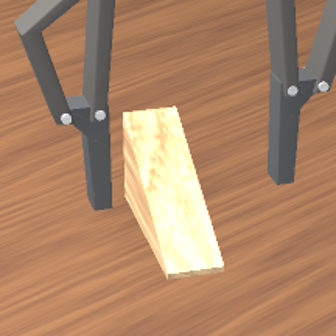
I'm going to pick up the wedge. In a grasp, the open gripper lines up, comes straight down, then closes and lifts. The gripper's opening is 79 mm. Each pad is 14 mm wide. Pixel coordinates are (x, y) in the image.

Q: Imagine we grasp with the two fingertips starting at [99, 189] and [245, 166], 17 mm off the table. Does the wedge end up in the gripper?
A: Yes
